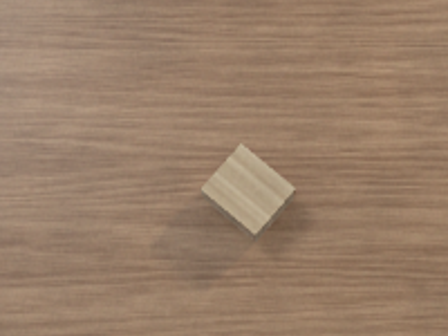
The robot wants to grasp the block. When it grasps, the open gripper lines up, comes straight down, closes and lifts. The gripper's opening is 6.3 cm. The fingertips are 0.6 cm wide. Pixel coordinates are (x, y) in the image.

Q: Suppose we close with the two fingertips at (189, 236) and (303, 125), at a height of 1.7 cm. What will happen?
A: The fingers miss it, and close on air.
